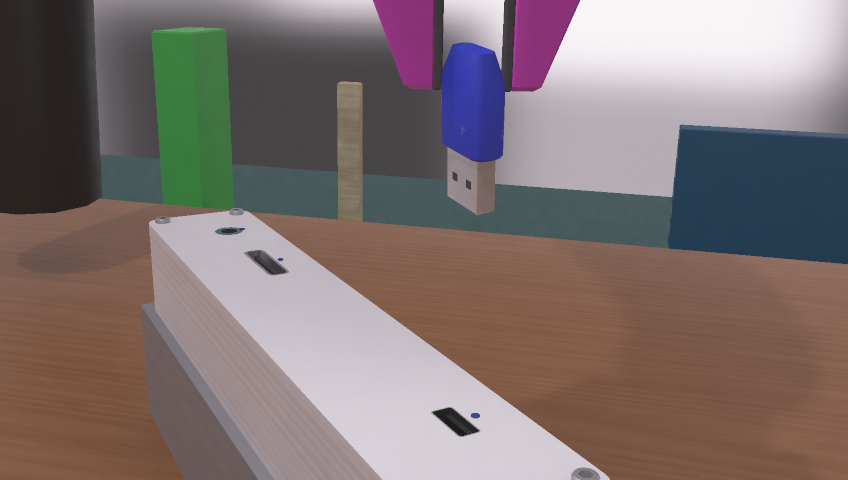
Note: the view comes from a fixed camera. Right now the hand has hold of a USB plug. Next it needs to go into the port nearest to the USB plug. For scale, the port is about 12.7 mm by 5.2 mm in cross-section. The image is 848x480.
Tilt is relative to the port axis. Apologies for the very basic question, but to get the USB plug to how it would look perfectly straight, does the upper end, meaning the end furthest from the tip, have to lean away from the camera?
Yes
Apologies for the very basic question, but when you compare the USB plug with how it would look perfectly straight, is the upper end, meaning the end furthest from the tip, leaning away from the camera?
No
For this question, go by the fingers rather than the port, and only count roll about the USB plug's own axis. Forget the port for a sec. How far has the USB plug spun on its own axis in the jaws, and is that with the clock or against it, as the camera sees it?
31 degrees against the clock
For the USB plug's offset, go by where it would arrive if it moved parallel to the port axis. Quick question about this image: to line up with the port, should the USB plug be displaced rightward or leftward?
It should be displaced leftward.
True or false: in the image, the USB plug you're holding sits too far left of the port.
False
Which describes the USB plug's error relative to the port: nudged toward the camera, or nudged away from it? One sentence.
It's nudged away from the camera.
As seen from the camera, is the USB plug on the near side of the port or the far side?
far
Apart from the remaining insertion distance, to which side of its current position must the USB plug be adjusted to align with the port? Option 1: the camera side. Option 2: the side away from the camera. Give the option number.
1
